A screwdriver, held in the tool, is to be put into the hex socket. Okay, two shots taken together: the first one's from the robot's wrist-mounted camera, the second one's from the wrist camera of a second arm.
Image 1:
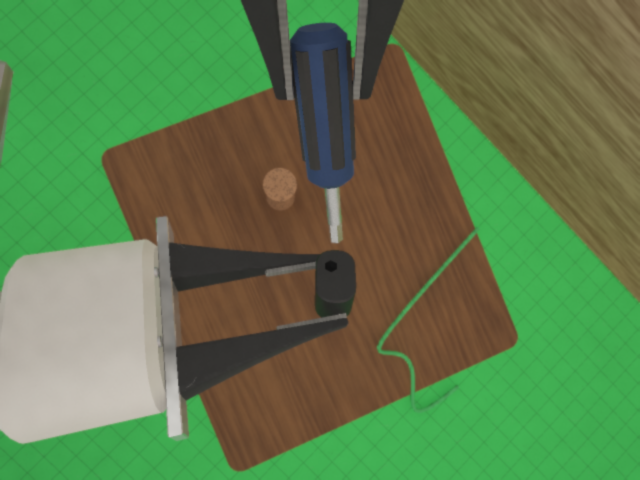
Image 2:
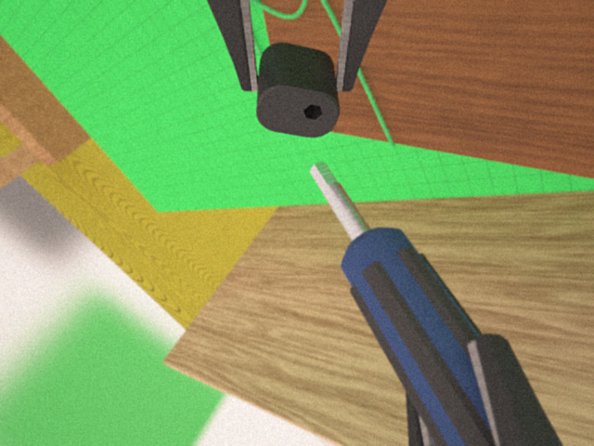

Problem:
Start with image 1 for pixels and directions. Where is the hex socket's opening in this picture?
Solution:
[331, 266]
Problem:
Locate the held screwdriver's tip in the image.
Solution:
[336, 239]
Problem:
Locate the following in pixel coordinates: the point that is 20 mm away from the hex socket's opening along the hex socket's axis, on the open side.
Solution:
[333, 246]
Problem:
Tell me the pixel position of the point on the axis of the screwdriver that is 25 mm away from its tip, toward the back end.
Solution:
[332, 192]
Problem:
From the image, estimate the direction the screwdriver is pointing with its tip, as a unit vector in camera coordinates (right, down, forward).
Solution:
[0.09, 0.78, 0.62]
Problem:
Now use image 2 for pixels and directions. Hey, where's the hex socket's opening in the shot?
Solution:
[313, 112]
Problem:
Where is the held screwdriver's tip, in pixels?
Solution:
[318, 167]
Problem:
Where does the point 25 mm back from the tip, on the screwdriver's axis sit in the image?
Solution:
[356, 226]
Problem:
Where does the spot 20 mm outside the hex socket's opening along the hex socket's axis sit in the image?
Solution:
[315, 153]
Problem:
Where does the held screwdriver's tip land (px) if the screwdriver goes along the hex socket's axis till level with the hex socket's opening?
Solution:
[314, 115]
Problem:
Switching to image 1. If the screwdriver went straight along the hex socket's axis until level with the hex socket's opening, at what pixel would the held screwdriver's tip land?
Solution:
[333, 264]
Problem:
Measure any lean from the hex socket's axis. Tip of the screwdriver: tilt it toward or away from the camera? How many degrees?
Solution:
Away, 20°
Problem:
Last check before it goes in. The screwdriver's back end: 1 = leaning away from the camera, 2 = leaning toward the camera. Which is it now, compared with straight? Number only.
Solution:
1
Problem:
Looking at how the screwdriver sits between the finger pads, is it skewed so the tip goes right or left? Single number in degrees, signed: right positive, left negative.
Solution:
5
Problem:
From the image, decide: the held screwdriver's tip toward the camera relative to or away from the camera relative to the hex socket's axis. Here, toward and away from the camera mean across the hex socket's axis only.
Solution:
away
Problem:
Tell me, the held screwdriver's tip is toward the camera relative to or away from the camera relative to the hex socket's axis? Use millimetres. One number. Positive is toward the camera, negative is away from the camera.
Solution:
-0.9
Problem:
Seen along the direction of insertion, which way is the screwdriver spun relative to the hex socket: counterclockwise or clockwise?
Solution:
It's spun counterclockwise.
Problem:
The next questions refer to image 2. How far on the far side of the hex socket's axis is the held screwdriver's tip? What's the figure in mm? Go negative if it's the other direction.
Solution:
1.4
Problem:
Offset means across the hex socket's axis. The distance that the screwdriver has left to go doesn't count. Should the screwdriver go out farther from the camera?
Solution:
No
